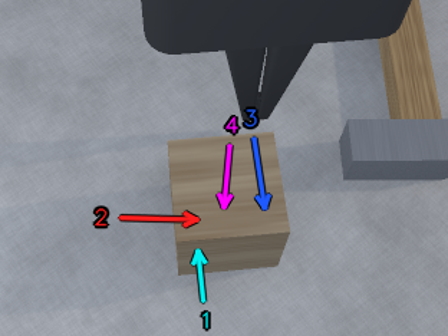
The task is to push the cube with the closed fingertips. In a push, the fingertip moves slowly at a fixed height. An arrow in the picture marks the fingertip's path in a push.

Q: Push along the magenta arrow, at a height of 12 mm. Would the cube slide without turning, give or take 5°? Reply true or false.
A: true
